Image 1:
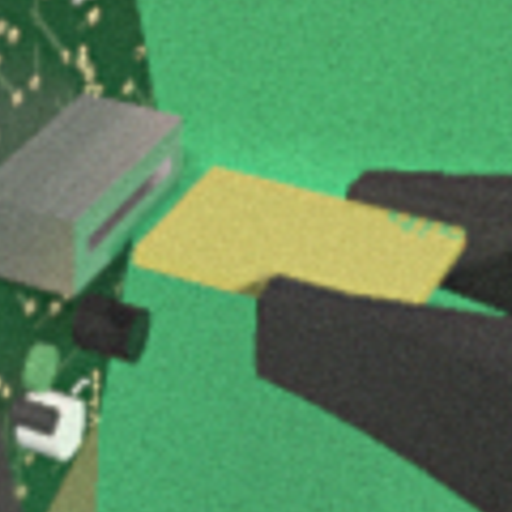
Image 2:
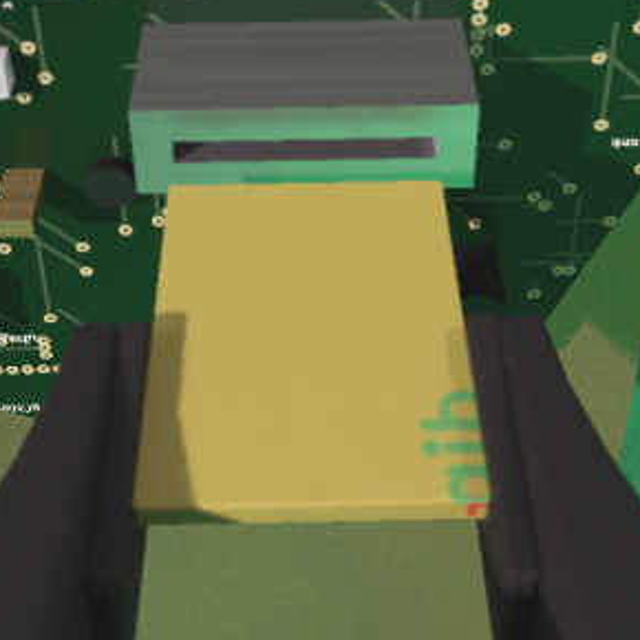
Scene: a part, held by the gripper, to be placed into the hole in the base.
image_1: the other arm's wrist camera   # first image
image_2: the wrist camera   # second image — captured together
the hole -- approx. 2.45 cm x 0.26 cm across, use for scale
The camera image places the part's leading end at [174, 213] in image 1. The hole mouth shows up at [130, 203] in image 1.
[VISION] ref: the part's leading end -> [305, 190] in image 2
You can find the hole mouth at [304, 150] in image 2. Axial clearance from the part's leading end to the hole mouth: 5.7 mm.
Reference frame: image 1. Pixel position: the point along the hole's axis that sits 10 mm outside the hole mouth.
[207, 223]
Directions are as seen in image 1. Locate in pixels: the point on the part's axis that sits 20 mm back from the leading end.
[333, 255]
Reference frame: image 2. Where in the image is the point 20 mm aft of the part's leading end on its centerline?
[309, 371]
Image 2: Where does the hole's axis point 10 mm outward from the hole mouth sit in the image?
[306, 226]
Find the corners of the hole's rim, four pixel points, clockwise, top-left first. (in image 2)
[171, 141], [437, 136], [436, 158], [173, 163]
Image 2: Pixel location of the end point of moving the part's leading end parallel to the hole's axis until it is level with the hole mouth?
[304, 148]
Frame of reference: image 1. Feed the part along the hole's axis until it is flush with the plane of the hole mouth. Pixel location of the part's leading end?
[130, 202]
